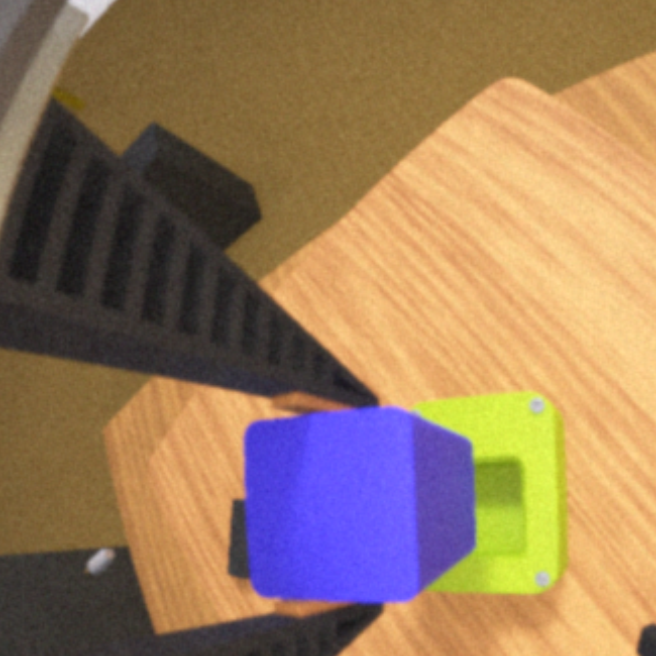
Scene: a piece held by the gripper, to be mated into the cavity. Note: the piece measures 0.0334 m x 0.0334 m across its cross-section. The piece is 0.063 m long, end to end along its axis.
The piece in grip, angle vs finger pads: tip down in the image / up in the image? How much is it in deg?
3 degrees up
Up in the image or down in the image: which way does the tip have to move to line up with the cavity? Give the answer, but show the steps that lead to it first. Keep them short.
Tip at [417, 496], cavity at [474, 509]
Gap along the axis ≈ 42.0 mm
Pushed straight in, it lands at [466, 497]
Its miss has a component of 12.4 px up in the image
Scale that way ≈ 2.77 px/mm
Offset = 12.4 / 2.77 = 4.5 mm
Final answer: Down
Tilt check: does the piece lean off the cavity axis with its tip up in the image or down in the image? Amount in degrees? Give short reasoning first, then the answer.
Tip at [417, 496]
50 mm back along its center line: [350, 504]
If it were straight, that would be at [315, 495]
The difference has a component of 10.1 px down in the image
At about 4.98 px/mm, that's 10.1 / 4.98 = 2.0 mm
Its back end leans asin(2.0 / 50) = 2° that way, so its tip points up in the image
Final answer: 2 degrees up
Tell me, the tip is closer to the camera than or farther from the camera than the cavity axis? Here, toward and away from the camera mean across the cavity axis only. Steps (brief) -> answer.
Tip at [417, 496], cavity at [474, 509]
Gap along the axis ≈ 42.0 mm
Pushed straight in, it lands at [466, 497]
Its miss has a component of 8.0 px farther from the camera
Scale that way ≈ 2.62 px/mm
Offset = 8.0 / 2.62 = 3.1 mm
Final answer: Farther
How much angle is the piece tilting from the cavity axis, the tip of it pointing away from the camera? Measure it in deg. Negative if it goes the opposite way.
+9
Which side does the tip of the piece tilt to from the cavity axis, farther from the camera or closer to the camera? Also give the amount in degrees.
9 degrees farther
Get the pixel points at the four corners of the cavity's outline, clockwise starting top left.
[430, 465], [519, 460], [522, 557], [432, 556]
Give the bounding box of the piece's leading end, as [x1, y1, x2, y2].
[361, 435, 477, 554]
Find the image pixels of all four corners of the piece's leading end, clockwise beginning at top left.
[361, 442], [472, 435], [477, 553], [366, 554]
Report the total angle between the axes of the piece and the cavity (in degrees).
10
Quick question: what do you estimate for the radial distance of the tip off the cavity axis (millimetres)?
5.4
